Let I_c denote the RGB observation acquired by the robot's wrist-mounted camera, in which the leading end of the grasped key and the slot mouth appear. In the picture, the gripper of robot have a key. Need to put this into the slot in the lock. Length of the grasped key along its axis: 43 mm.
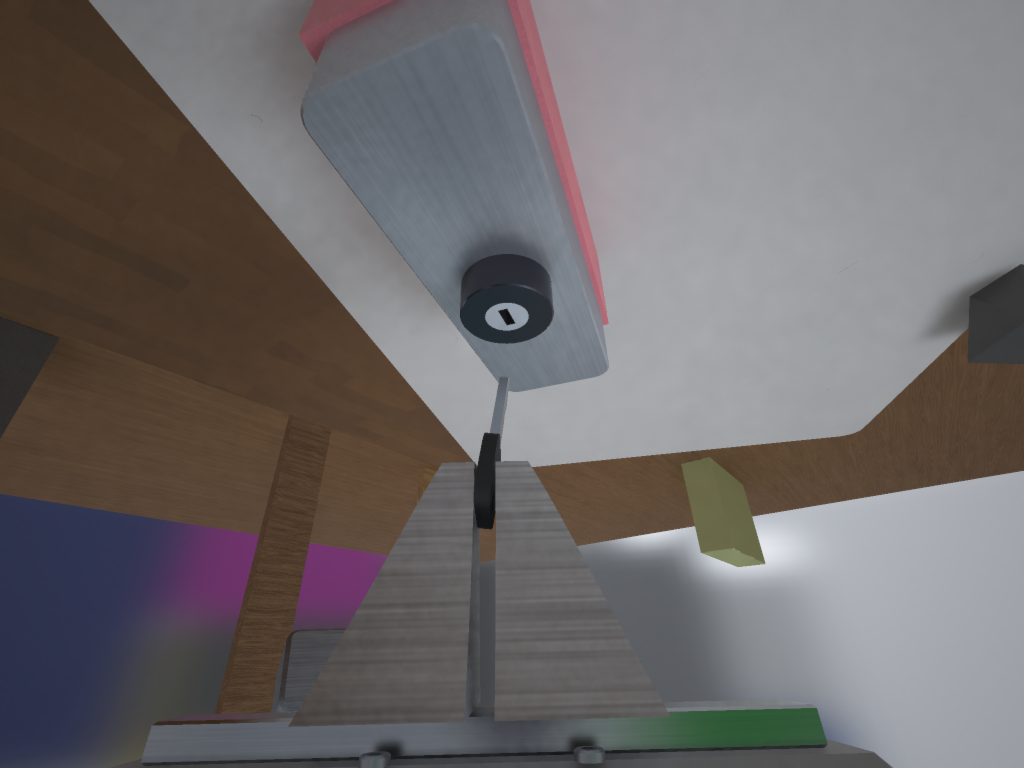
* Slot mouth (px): [506, 317]
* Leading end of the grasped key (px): [505, 379]
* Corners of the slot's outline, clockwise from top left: [497, 310], [507, 308], [515, 323], [506, 325]
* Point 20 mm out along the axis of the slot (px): [508, 373]
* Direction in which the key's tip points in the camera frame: [0.10, -0.70, 0.71]
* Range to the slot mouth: 13.8 cm
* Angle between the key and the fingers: 16.7°
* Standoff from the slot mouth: 20.0 mm
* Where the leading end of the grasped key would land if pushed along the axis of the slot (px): [504, 322]
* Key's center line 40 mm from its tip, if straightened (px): [508, 523]

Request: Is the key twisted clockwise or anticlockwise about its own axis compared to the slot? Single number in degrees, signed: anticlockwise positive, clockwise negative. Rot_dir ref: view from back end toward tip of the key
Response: -19.0

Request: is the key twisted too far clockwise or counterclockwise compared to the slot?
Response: clockwise

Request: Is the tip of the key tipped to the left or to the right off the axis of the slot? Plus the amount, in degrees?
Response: Right, 7.2°

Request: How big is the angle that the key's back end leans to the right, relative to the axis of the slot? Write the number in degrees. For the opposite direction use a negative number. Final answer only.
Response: -7.2

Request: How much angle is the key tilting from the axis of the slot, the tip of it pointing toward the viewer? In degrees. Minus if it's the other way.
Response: -15.1

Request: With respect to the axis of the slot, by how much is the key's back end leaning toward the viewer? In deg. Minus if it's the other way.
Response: 15.1

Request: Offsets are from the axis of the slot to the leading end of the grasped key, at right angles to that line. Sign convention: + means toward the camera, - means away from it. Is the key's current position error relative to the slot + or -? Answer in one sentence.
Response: The error is -.

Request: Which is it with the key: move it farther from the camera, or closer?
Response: Move it closer to the camera, 2.7 mm.

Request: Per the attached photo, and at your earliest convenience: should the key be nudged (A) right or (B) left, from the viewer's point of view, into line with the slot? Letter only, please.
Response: A
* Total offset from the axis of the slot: 2.8 mm
